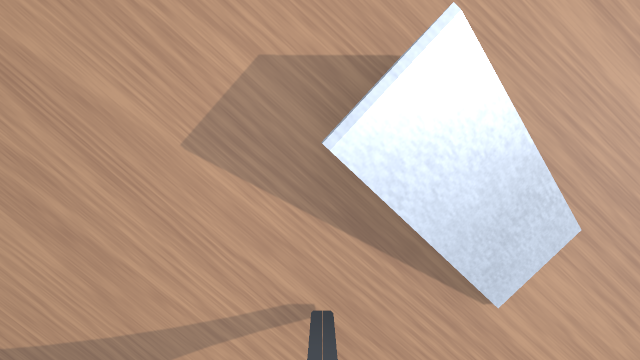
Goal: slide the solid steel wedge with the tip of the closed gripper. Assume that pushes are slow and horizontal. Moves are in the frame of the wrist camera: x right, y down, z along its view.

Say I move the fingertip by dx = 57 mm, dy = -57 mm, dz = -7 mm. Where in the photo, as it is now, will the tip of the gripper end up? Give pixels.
(512, 132)

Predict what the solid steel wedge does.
It slides, and turns counterclockwise by about 60° (seen from above).

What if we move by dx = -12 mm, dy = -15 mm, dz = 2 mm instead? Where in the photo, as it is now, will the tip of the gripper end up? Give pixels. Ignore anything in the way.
(285, 267)

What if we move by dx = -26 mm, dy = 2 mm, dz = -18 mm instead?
(223, 352)

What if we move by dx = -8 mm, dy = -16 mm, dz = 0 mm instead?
(295, 264)
